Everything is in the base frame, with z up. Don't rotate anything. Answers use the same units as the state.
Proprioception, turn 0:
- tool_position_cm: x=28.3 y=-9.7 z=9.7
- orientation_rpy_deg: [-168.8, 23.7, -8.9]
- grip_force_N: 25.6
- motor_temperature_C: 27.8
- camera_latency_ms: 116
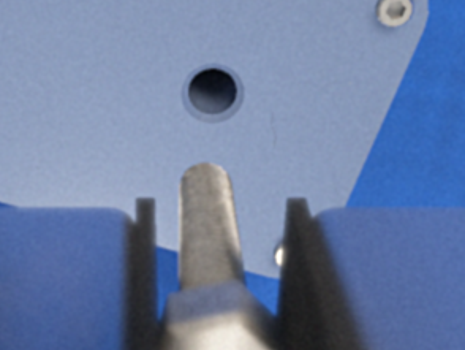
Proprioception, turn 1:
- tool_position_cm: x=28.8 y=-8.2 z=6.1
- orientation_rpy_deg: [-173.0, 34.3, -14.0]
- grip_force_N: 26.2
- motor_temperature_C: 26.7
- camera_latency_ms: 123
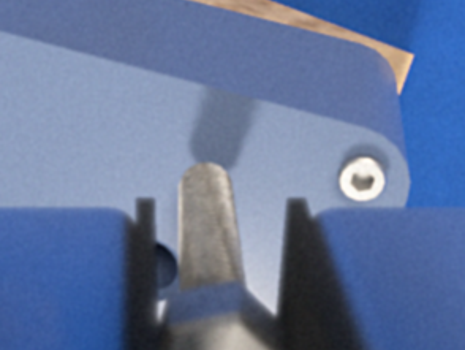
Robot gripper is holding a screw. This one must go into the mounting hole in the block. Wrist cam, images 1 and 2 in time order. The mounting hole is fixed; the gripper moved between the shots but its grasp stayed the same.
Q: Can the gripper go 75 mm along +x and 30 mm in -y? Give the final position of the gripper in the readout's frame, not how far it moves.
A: x=36.3 y=-11.2 z=6.1
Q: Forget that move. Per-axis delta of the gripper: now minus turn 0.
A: x=0.5 y=1.5 z=-3.6
